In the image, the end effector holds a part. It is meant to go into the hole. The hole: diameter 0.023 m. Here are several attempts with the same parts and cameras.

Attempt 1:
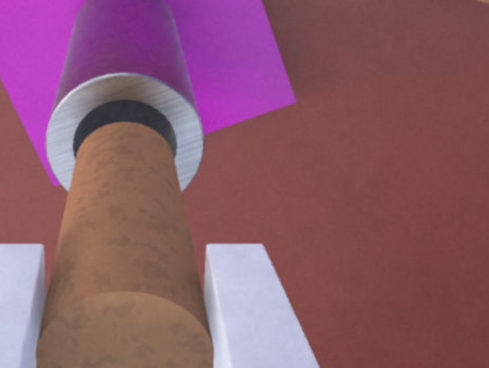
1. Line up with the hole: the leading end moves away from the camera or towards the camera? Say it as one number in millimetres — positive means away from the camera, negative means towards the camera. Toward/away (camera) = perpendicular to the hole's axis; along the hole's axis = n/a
0.0
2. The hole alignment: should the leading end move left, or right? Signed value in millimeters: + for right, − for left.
0.0
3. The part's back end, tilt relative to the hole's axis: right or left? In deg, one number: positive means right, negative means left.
0
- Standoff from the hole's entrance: 7.2 mm

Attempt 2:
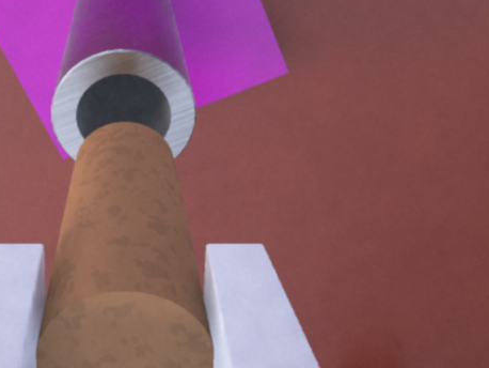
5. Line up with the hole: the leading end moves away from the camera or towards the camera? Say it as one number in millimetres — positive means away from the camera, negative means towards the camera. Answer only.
0.1
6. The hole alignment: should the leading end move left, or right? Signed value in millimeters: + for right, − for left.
-0.3
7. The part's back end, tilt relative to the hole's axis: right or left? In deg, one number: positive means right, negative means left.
0
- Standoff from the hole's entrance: 19.4 mm
